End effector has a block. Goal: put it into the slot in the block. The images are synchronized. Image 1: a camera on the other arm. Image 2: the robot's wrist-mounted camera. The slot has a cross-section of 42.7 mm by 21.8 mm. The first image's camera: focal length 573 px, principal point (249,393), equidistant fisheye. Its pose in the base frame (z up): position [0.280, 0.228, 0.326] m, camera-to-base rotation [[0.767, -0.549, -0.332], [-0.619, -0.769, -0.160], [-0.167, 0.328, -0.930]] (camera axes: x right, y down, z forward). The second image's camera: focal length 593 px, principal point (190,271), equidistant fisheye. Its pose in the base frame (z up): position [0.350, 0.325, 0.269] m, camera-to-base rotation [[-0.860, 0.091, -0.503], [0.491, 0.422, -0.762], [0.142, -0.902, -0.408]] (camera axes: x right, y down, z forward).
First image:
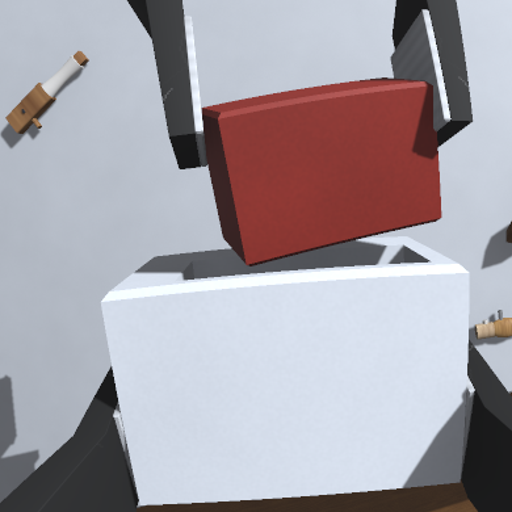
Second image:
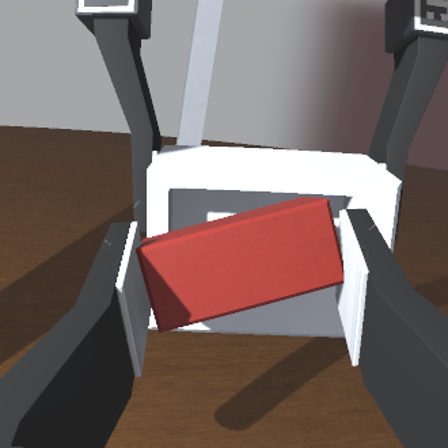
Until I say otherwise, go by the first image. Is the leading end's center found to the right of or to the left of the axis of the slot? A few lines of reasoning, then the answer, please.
Leading end at (331,230), slot at (301,259)
Gap along the axis ≈ 4.7 mm
Pushed straight in, it lands at (333,255)
Its miss has a component of 32.6 px right
Scale that way ≈ 5.46 px/mm
Offset = 32.6 / 5.46 = 6.0 mm
Answer: right

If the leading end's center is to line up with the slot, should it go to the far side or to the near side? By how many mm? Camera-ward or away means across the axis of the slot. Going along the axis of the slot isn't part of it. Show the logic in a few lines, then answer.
The first image: leading end at (331,230), slot at (301,259)
The second image: leading end at (232,252), slot at (259,236)
Let g be the gap along the axis, d the offset away from the first image's camera, and s the offset to the right in the first image
s ≈ 6.0 mm
In the first image it looks 5.1 mm out along the axis: 0.99 g + 0.15 d = 5.1
In the second image it looks 2.5 mm out along the axis: 0.3 g + 0.92 d - 0.26 s = 2.5
Solving: g = 4.7 mm, d = 2.9 mm
Answer: near side, 2.9 mm

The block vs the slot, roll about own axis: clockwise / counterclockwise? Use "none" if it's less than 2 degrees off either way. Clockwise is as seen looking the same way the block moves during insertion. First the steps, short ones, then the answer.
Across its leading end, its midline runs from (239,253) to (415,211)
Matched to the slot, that would run from (235,244) to (425,218)
So it's rolled about 16° counterclockwise
Answer: counterclockwise

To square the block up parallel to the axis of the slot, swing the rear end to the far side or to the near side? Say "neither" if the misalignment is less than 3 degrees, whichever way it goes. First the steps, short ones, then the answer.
If it were straight, the block would be seen about 84° from end-on
It's seen about 71° from end-on
Its rear end leans 84 - 71 = 13° to the near side, so its leading end points to the far side
Answer: far side

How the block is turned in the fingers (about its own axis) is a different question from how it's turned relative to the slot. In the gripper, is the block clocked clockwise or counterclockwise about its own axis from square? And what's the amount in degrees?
counterclockwise, 11 degrees

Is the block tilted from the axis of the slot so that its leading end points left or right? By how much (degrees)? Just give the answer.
right, 3 degrees

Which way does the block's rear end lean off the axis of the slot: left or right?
left

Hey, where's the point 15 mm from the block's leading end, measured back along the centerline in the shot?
(321,151)

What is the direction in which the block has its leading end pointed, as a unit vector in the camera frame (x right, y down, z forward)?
[0.17, 0.81, 0.56]

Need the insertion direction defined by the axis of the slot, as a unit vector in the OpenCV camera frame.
[0.10, 0.92, 0.37]

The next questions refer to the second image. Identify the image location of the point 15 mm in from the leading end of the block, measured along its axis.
(238,259)

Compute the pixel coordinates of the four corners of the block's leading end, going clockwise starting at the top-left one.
(148,240), (299,201), (314,263), (165,303)

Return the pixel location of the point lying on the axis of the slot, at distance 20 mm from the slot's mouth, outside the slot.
(263,265)

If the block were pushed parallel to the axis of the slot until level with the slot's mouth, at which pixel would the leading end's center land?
(232,245)

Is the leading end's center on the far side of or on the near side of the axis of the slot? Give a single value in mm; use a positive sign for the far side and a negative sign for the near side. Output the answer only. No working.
1.7
